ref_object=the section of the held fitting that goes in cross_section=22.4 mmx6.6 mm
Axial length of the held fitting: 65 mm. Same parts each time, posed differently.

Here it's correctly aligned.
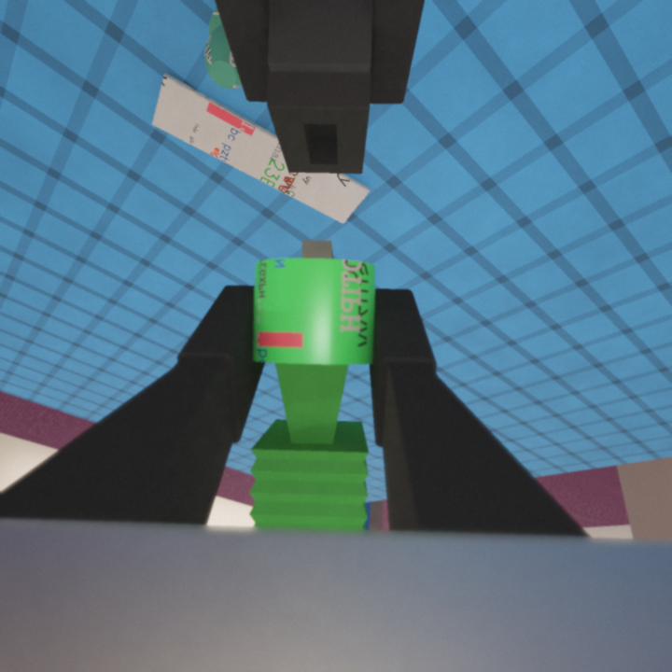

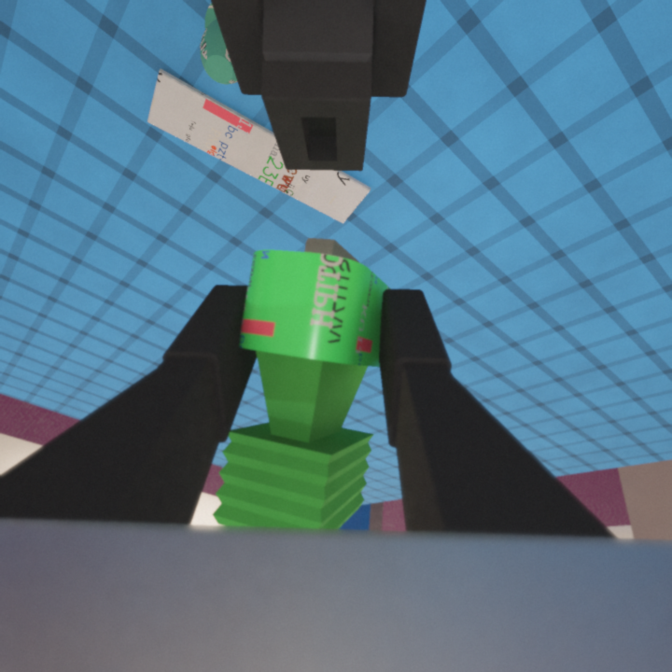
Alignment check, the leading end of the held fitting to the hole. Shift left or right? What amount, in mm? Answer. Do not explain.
Left, 4 mm
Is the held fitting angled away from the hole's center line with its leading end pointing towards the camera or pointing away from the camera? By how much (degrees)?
Away, 2°
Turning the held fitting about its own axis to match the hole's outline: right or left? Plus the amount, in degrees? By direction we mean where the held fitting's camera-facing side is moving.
Right, 18°
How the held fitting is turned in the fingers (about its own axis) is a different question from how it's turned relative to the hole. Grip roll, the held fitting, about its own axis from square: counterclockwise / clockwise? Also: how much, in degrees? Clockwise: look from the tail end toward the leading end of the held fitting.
Counterclockwise, 18°
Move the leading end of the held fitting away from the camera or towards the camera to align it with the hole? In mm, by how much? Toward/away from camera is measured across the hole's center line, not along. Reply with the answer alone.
Towards, 6 mm
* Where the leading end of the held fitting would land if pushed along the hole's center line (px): [338, 152]

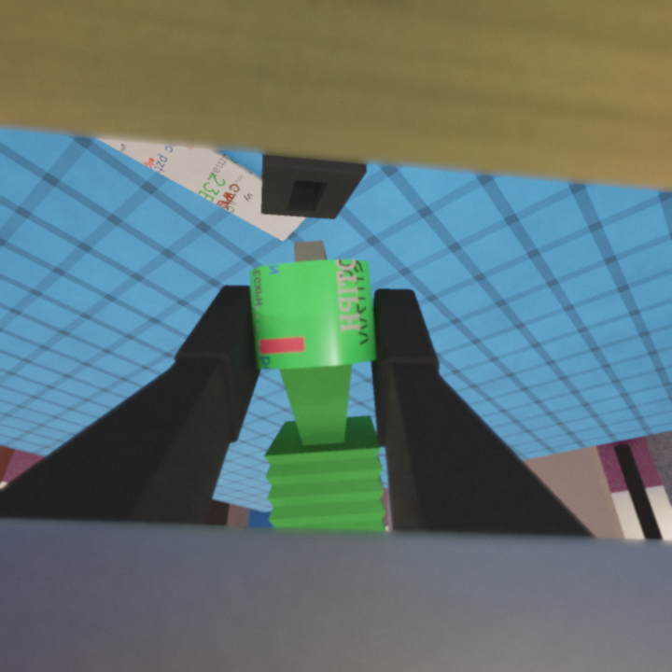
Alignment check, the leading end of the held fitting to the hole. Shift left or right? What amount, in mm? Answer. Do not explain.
Left, 2 mm
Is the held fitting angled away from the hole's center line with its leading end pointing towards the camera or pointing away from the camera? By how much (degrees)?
Towards, 1°
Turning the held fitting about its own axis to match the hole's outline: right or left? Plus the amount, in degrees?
Right, 11°
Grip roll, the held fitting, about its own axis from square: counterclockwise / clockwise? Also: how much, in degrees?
0°
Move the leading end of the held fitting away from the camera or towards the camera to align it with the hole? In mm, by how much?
Towards, 1 mm
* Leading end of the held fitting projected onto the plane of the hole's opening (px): [313, 198]

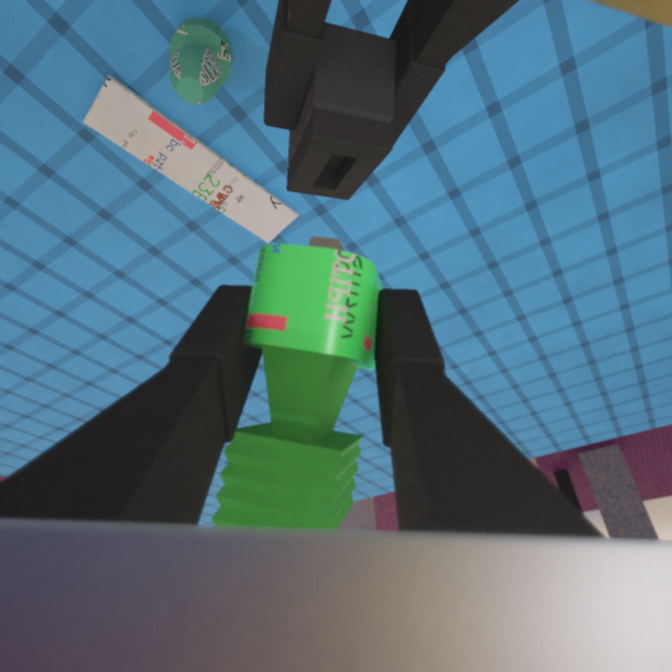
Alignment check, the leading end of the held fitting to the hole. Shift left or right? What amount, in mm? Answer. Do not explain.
Left, 1 mm
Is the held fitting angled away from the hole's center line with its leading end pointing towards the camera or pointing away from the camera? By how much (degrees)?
Away, 1°
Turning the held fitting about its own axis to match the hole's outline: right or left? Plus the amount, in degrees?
Right, 27°
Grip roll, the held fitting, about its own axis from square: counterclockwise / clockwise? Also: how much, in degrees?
Counterclockwise, 10°
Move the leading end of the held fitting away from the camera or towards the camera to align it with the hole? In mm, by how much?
Away, 17 mm
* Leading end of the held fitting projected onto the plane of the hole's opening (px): [338, 144]

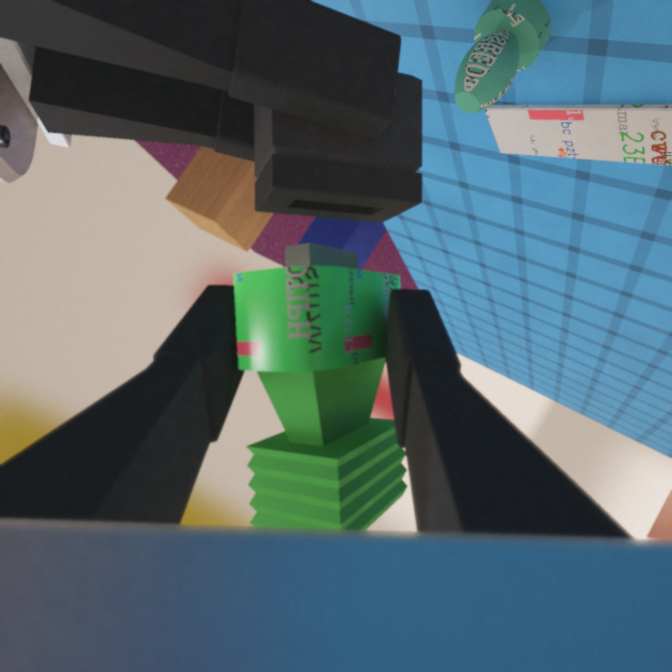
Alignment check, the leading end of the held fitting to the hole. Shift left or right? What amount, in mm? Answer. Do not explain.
Right, 3 mm
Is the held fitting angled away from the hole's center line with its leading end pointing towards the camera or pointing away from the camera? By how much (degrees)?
Towards, 2°
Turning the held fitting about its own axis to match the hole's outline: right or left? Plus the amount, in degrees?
Left, 39°
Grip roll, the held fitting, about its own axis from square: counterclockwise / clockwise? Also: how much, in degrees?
Counterclockwise, 30°
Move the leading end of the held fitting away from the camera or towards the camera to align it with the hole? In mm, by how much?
Away, 4 mm
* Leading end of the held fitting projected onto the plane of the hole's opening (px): [323, 203]

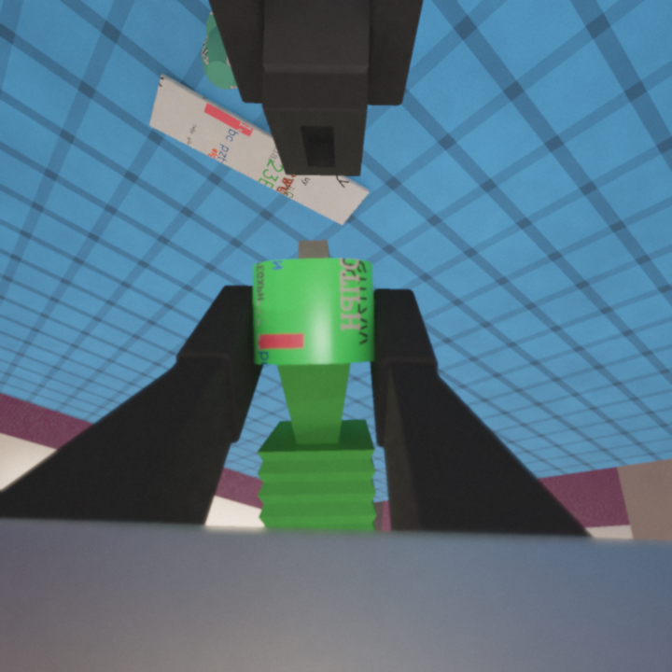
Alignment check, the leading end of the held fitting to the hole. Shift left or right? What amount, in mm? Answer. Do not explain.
0 mm
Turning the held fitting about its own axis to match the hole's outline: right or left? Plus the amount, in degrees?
0°
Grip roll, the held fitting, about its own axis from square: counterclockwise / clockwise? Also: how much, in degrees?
0°
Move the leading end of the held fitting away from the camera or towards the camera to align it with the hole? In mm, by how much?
Towards, 2 mm
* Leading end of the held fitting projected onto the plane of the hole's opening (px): [318, 152]

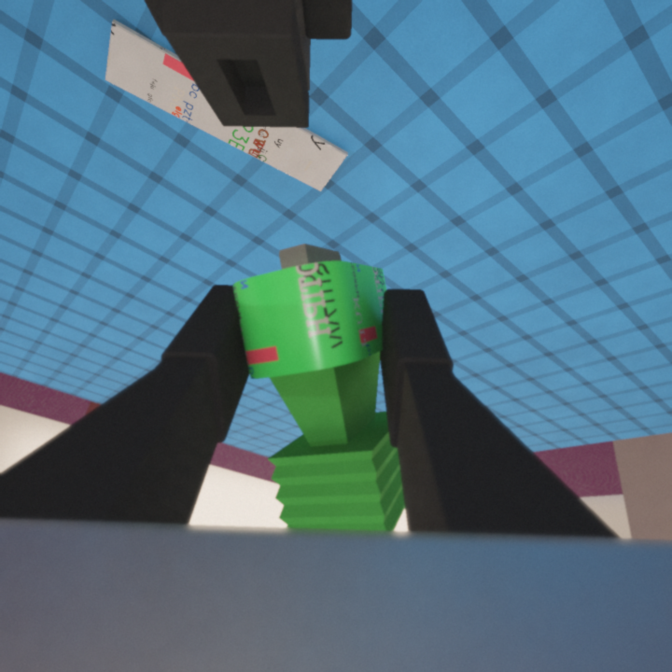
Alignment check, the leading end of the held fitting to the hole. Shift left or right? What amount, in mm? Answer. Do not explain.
Left, 14 mm
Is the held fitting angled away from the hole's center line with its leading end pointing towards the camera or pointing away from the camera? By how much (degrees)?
Away, 3°
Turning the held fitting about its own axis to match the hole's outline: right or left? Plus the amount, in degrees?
Right, 20°
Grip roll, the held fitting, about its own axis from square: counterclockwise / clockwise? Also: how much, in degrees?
Counterclockwise, 20°
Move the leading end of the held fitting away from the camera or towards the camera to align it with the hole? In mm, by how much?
Towards, 15 mm
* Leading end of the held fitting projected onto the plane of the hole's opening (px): [314, 125]

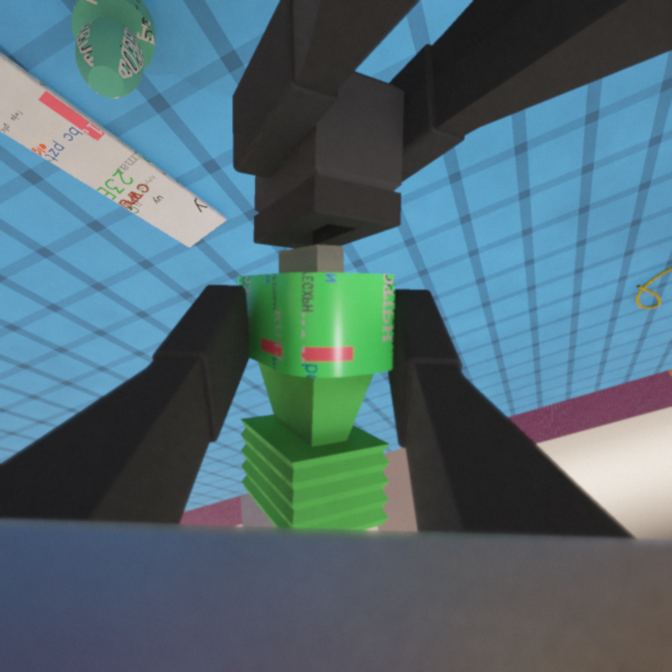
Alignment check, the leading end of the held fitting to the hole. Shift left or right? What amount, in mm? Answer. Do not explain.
Right, 3 mm
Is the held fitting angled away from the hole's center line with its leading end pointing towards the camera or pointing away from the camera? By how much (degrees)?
Towards, 6°
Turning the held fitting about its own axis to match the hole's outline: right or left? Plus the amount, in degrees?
0°
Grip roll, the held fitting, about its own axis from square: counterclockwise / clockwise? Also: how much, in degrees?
Clockwise, 30°
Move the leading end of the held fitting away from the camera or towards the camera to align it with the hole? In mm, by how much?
Away, 1 mm
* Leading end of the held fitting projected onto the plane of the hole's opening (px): [309, 234]
